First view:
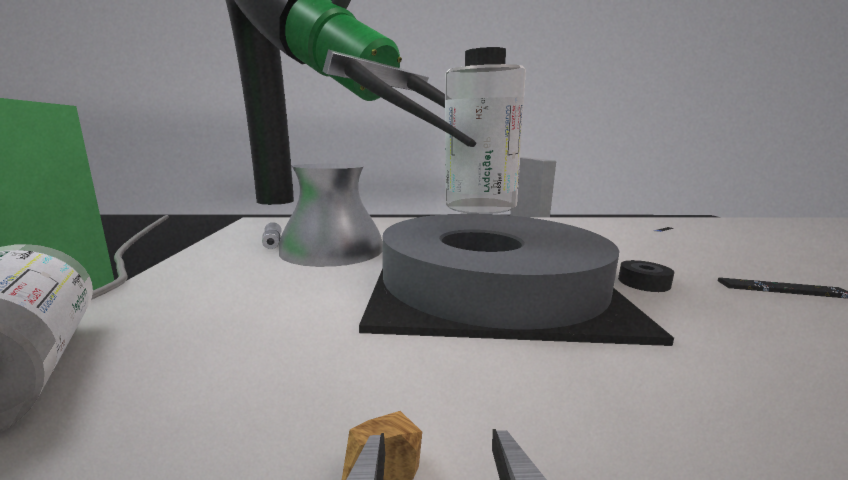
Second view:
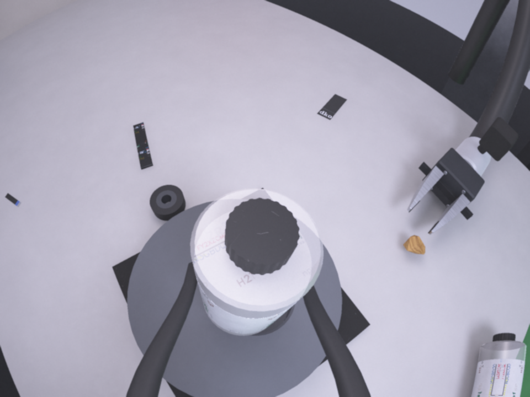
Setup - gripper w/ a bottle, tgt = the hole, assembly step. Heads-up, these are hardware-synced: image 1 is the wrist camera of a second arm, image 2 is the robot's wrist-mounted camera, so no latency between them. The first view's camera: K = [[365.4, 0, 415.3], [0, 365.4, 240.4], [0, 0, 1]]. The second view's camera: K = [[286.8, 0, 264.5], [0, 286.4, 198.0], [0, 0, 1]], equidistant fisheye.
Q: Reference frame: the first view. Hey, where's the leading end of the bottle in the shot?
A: [480, 205]
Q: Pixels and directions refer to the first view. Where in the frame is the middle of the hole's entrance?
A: [481, 239]
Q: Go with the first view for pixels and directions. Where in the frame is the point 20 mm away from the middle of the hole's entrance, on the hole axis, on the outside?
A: [482, 215]
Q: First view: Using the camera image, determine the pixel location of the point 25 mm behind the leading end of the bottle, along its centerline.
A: [481, 174]
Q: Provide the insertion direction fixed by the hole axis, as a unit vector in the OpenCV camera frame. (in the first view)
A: [-0.02, 0.96, 0.27]
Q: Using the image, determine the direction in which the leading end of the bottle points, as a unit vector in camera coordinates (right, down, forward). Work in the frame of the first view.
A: [0.03, 0.94, 0.34]
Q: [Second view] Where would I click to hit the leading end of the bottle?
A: [242, 297]
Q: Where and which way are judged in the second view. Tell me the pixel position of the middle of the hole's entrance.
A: [255, 296]
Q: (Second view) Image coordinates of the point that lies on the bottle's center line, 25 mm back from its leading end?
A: [244, 289]
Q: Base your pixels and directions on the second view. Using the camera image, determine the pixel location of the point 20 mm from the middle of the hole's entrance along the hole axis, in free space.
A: [256, 290]
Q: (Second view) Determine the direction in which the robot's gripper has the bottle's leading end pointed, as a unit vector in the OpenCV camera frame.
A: [-0.14, 0.54, 0.83]
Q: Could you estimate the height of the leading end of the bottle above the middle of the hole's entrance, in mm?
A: 25.5
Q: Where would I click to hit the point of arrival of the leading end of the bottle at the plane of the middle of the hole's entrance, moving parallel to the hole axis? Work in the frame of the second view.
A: [242, 304]
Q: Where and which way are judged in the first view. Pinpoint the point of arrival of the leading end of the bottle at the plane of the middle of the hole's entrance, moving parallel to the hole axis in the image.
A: [478, 235]
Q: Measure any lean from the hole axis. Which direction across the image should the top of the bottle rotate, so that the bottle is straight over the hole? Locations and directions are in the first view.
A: Right
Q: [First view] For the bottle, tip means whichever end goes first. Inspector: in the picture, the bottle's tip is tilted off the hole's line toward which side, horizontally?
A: Right
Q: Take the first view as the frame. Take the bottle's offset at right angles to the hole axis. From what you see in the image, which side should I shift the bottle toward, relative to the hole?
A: The right
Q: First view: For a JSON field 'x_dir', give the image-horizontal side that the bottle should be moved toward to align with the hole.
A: right
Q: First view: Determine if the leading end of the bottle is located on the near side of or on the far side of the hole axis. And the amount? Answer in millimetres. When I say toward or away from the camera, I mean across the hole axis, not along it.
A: 12.8 mm to the far side
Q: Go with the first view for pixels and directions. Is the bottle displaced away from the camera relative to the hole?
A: Yes
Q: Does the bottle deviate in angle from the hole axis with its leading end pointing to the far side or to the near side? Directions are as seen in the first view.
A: far side
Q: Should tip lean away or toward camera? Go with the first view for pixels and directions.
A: toward
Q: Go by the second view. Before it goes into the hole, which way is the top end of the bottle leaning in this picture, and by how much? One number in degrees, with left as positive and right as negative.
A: -5°
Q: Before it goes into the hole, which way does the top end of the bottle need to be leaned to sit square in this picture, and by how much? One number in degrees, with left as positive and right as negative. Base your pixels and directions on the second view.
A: 5°
